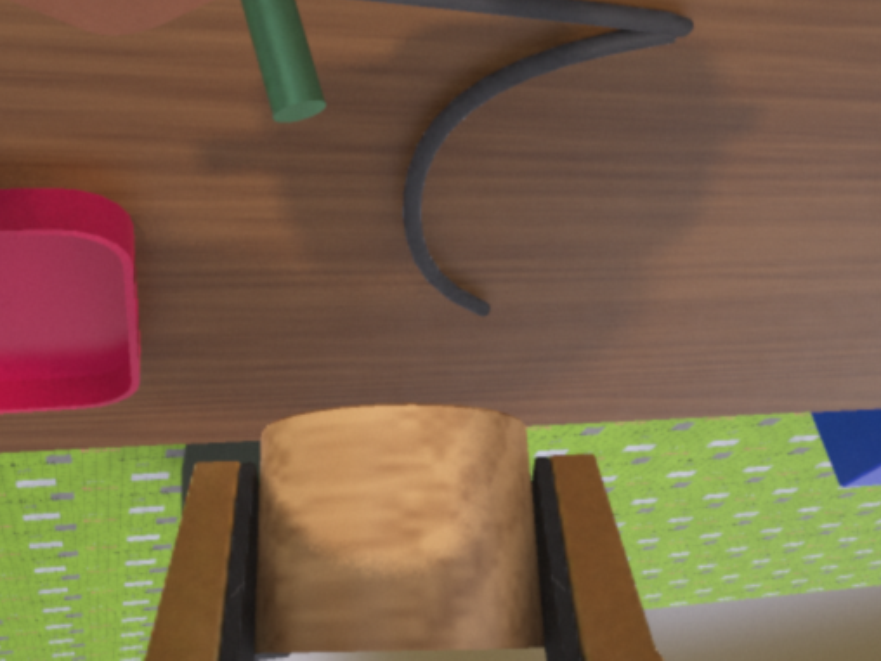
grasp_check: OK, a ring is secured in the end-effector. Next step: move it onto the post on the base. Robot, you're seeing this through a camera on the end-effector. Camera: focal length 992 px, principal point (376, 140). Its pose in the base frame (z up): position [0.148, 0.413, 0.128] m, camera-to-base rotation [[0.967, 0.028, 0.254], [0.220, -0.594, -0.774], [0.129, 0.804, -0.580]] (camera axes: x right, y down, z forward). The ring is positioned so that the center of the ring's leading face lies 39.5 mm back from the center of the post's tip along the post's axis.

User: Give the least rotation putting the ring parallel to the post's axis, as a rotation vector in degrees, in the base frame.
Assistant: [7, 17, 3]
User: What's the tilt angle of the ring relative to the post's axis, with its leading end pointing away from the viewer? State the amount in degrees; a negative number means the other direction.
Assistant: +12
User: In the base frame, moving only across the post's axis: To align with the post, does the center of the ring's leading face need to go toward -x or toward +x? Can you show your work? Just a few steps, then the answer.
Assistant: Move to the right ≈ -0.3 mm, along [0.94, 0.32, -0.13]
Move away from the viewer ≈ 11.5 mm, along [0.26, -0.90, -0.33]
x: -0.3 × 0.94 + 11.5 × 0.26 = 2.7 mm
Answer: +x
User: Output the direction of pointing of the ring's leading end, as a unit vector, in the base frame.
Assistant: [0.07, 0.17, -0.98]
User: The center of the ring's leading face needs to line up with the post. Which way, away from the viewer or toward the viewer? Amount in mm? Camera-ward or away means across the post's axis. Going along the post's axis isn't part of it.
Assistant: 11.5 mm away
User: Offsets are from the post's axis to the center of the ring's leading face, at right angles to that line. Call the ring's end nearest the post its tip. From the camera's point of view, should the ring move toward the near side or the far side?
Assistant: Toward the far side.
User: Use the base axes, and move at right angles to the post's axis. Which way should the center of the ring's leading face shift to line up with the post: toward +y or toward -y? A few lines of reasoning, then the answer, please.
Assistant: Move to the right ≈ -0.3 mm, along [0.94, 0.32, -0.13]
Move away from the viewer ≈ 11.5 mm, along [0.26, -0.90, -0.33]
y: -0.3 × 0.32 + 11.5 × -0.9 = -10.4 mm
Answer: -y
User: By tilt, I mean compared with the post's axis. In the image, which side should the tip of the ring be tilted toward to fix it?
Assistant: Left
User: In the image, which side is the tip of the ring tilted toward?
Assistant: Right
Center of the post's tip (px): (299, 111)
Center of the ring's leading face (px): (394, 431)
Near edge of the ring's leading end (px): (393, 402)
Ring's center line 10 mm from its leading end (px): (396, 536)
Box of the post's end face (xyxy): [273, 100, 326, 122]
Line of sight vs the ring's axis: 79°
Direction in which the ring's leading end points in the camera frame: [-0.02, -0.89, 0.46]
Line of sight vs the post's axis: 72°
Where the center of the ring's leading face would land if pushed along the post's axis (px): (293, 79)
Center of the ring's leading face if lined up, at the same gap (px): (390, 431)
